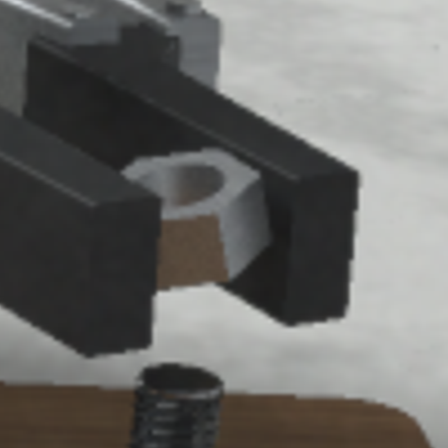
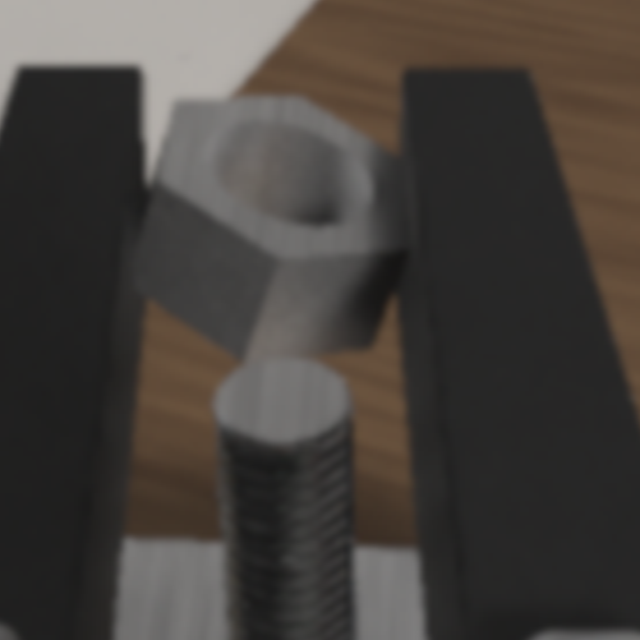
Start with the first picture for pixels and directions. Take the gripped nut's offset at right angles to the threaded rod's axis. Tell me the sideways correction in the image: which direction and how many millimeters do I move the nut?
Right, 1 mm

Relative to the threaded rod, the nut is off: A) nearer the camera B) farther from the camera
B

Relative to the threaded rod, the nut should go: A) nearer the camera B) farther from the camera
A

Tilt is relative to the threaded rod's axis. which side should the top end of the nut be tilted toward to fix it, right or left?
right

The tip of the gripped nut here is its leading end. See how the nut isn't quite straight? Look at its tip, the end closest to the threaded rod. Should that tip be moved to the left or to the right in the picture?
Left

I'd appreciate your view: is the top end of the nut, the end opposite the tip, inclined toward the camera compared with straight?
Yes

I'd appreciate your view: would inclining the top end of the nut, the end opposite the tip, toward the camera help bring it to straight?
No
